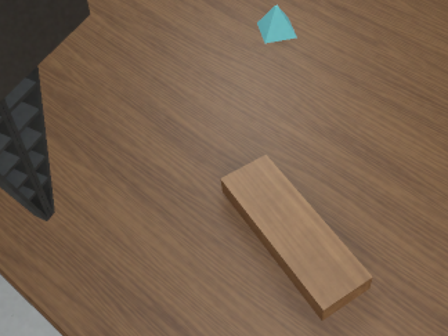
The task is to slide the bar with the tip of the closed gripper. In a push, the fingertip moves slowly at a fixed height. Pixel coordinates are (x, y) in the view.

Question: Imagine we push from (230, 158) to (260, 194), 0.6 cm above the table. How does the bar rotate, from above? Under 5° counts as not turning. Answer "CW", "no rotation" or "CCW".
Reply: no rotation
